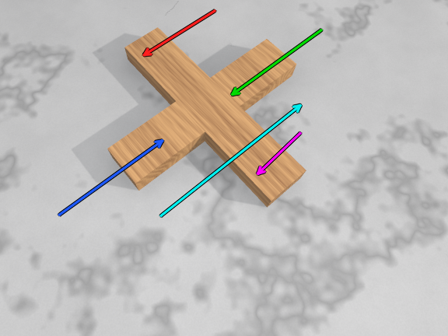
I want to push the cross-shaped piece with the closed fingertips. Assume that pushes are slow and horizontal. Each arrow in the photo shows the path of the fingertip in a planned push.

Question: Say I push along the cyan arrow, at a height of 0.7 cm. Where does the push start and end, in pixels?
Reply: From (160, 215) to (300, 105)

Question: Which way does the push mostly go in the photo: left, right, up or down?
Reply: right

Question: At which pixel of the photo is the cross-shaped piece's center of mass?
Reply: (207, 109)

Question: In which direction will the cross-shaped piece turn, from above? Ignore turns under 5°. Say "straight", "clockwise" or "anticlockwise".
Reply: anticlockwise
